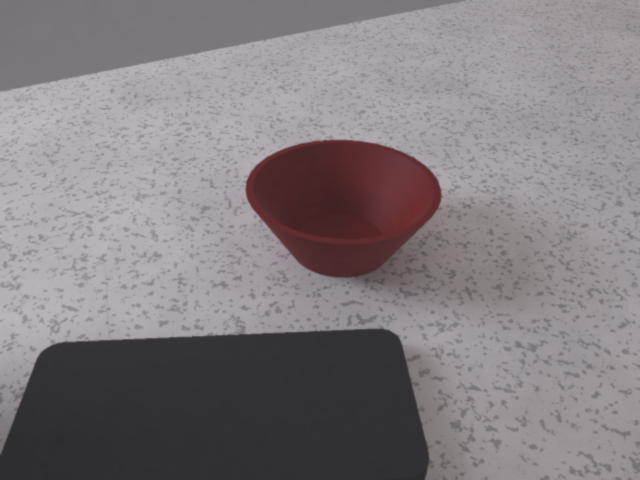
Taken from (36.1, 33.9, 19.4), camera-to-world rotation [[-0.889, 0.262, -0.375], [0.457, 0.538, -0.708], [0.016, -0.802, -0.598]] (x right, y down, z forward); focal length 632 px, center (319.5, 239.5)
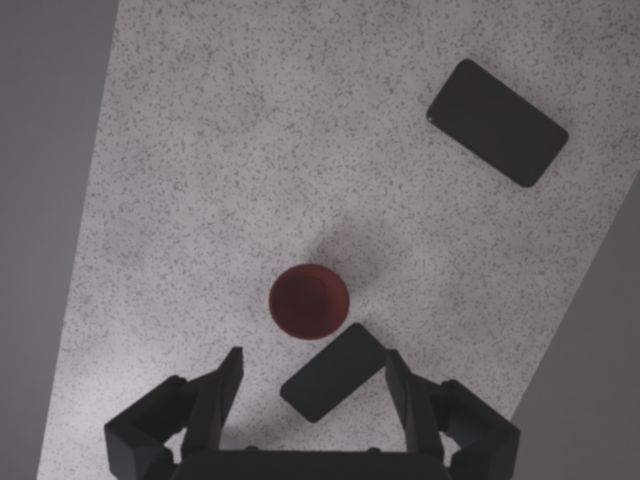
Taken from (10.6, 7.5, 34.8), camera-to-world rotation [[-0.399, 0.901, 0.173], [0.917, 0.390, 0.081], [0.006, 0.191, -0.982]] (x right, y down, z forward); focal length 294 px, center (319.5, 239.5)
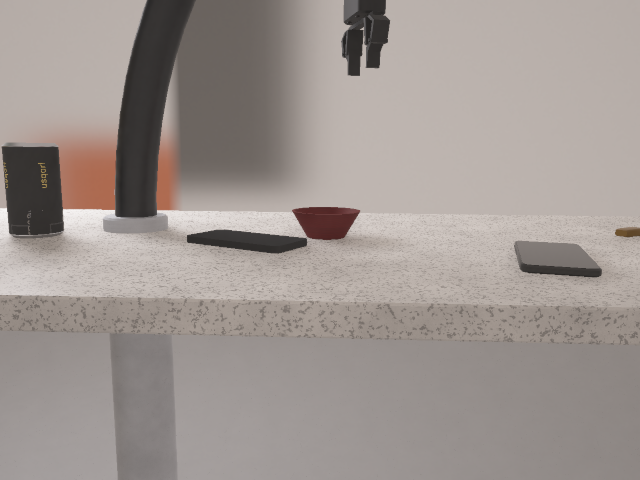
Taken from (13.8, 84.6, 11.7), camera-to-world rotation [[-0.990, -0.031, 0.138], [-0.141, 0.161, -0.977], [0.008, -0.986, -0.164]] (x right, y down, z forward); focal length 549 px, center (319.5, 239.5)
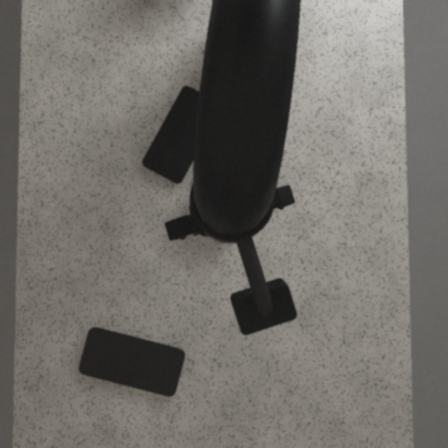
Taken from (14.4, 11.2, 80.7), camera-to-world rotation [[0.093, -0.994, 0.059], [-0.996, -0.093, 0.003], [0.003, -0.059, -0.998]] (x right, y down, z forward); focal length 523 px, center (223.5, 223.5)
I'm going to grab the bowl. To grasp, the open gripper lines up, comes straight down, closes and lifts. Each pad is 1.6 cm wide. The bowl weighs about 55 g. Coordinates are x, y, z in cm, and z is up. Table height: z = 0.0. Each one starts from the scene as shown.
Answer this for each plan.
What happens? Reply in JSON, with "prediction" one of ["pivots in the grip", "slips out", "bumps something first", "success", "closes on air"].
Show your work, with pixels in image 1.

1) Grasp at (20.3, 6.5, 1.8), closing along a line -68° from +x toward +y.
Open fingertips: (295, 135) and (393, 176)
Their height above the table: 1.8 cm
Way in: a finger hits the bowl at (402, 152).
Answer: {"prediction": "bumps something first"}

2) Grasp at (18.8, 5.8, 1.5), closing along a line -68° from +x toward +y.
Open fingertips: (312, 130) and (408, 169)
Their height above the table: 1.5 cm
Way in: clear.
Between the pads: nothing. They close 1.0 cm to the side of it.
Answer: {"prediction": "closes on air"}
